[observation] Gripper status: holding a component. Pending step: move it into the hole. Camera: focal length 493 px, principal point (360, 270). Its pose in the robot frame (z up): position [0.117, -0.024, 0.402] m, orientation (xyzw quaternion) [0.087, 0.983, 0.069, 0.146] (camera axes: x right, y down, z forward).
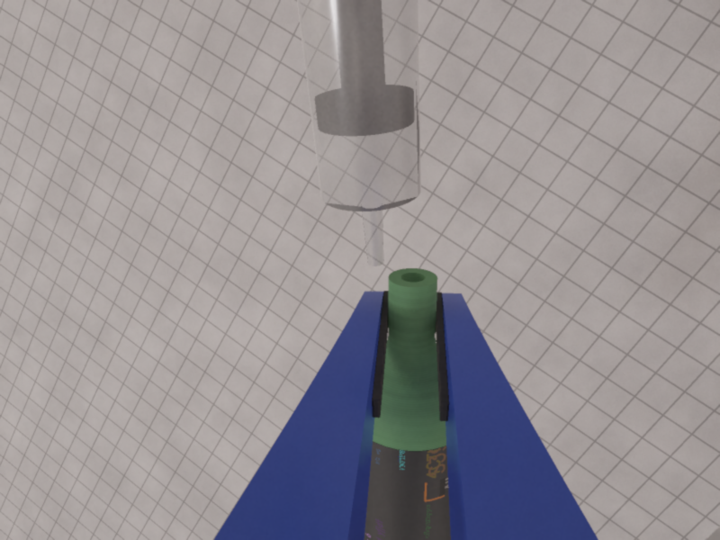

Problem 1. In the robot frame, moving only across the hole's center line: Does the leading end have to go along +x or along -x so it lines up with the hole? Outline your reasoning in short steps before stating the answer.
Move right ≈ 9.0 mm, along [-0.96, 0.19, -0.21]
Move to the far side ≈ -2.4 mm, along [0.16, -0.25, -0.95]
x: 9.0 × -0.96 + -2.4 × 0.16 = -9.0 mm
Answer: -x

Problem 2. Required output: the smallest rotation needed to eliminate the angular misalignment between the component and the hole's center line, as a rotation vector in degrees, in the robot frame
[8, -2, -1]

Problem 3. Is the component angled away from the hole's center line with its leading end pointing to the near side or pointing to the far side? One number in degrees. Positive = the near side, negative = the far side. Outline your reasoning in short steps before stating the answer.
If it were straight, the component would be seen about 69° from end-on
It's seen about 61° from end-on
Its back end leans 69 - 61 = 8° to the near side, so its leading end points to the far side
Answer: -8

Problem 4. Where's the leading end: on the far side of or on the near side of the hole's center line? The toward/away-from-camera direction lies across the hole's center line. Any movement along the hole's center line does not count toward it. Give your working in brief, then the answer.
Leading end at (375, 262), hole at (412, 277)
Gap along the axis ≈ 2.9 mm
Pushed straight in, it lands at (375, 273)
Its miss has a component of 3.8 px to the far side
Scale that way ≈ 1.59 px/mm
Offset = 3.8 / 1.59 = 2.4 mm
Answer: far side

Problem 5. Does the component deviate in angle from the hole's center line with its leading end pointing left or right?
right

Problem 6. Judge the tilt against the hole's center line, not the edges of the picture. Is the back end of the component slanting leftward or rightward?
It slants leftward.
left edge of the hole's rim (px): (400, 277)
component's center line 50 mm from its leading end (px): (359, 37)
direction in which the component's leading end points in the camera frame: [0.08, 0.87, 0.49]
